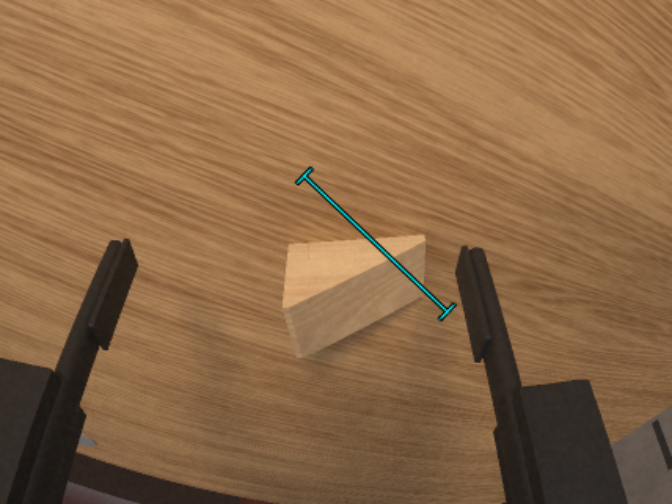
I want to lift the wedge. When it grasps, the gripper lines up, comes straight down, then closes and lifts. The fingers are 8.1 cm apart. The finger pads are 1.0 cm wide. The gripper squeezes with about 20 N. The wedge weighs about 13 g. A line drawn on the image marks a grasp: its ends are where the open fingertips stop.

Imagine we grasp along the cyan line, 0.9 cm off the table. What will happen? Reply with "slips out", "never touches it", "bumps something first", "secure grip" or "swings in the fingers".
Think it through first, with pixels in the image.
Open fingertips: (304, 175) and (447, 311)
Way in: clear.
The fingers overlap it by 0.5 cm from their tips.
They meet a corner or a slope.
That's too steep for friction to hold.
Answer: slips out
